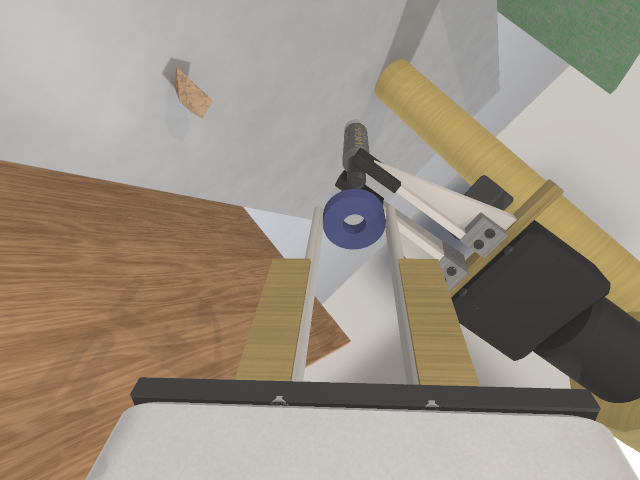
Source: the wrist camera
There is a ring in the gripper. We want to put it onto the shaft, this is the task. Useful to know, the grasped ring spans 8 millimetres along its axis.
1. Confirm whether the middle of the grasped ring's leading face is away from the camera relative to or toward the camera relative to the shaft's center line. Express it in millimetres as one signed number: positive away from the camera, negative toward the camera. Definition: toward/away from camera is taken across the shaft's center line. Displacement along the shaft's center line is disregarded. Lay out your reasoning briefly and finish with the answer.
Leading end at (353, 215), shaft at (356, 182)
Gap along the axis ≈ 21.6 mm
Pushed straight on, it lands at (353, 197)
Its miss has a component of 14.9 px away from the camera
Scale that way ≈ 1.77 px/mm
Offset = 14.9 / 1.77 = 8.4 mm
So: 8.4
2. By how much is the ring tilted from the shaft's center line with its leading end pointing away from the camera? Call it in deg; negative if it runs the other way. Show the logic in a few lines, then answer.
If it were straight, the ring would be seen about 27° from end-on
It's seen about 32° from end-on
Its tail end leans 32 - 27 = 5° away from the camera, so its leading end points toward the camera
So: -5
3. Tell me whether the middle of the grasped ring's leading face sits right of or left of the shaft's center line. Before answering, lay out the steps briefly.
Leading end at (353, 215), shaft at (356, 182)
Gap along the axis ≈ 21.6 mm
Pushed straight on, it lands at (353, 197)
Its miss has a component of 3.2 px left
Scale that way ≈ 1.92 px/mm
Offset = 3.2 / 1.92 = 1.7 mm
So: Left
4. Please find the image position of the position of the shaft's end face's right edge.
(362, 182)
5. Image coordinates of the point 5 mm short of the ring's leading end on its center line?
(354, 221)
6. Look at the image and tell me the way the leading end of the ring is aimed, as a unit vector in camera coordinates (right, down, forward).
[0.01, -0.58, 0.81]
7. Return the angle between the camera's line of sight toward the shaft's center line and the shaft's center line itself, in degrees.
22°
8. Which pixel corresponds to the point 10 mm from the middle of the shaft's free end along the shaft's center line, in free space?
(356, 189)
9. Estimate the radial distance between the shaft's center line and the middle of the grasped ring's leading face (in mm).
8.6 mm
